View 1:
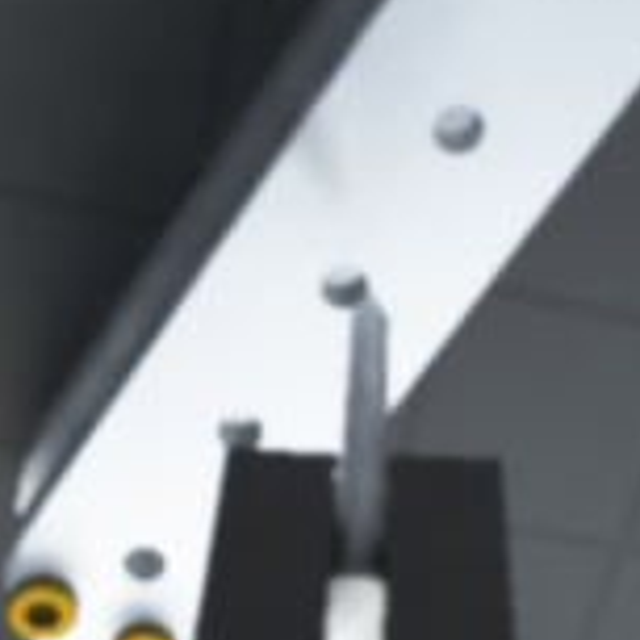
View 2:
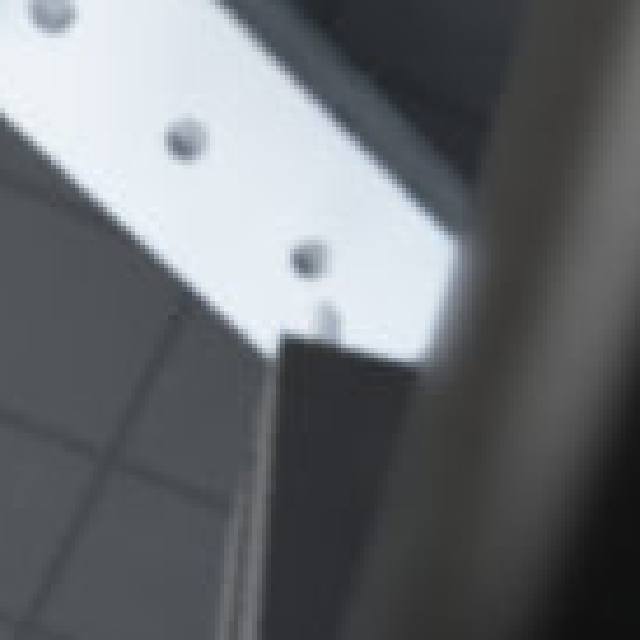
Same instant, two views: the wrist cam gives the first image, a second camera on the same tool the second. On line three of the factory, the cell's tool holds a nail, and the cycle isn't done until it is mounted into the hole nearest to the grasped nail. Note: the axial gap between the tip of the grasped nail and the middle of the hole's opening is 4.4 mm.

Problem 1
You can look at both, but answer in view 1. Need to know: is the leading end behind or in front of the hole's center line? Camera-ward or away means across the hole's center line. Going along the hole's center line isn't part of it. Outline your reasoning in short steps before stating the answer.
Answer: View 1: leading end at (371,293), hole at (344,287)
View 2: leading end at (323,301), hole at (311,259)
Let g be the gap along the axis, d the offset away from view 1's camera, and s the offset to the right in view 1
s ≈ 2.0 mm
In view 1 it looks 0.8 mm out along the axis: 0.43 g + 0.9 d - 0.02 s = 0.8
In view 2 it looks 1.1 mm across the axis (right is positive): -1.0 d - 0.04 s = 1.1
Solving: g = 4.4 mm, d = -1.2 mm
=> In front

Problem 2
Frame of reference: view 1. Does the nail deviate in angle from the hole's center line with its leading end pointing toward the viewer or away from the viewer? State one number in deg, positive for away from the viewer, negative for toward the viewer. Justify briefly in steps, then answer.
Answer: If it were straight, the nail would be seen about 26° from end-on
It's seen about 28° from end-on
Its rear end leans 28 - 26 = 2° away from the viewer, so its leading end points toward the viewer
=> -2

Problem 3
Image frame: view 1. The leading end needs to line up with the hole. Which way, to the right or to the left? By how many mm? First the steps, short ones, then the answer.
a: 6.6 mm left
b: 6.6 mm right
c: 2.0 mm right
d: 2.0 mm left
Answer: Leading end at (371,293), hole at (344,287)
Gap along the axis ≈ 4.4 mm
Pushed straight in, it lands at (366,270)
Its miss has a component of 24.6 px to the right
Scale that way ≈ 12.05 px/mm
Offset = 24.6 / 12.05 = 2.0 mm
=> d

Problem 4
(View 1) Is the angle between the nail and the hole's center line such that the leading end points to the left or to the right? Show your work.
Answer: Leading end at (371,293)
30 mm back along its center line: (360,506)
If it were straight, that would be at (412,491)
The difference has a component of 53.5 px to the left
At about 15.26 px/mm, that's 53.5 / 15.26 = 3.5 mm
Its rear end leans asin(3.5 / 30) = 7° that way, so its leading end points to the right
=> Right
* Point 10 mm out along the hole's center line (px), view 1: (354,342)
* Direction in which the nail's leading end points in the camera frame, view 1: [0.01, -0.56, 0.83]
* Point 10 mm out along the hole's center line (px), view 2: (311,308)
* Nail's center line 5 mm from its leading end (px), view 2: (322,320)
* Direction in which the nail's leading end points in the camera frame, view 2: [0.03, -0.50, 0.86]
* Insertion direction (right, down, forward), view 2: [0.01, -0.60, 0.80]
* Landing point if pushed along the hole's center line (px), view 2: (322,280)

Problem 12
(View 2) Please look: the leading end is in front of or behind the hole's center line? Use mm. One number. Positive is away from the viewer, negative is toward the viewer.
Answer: 2.1
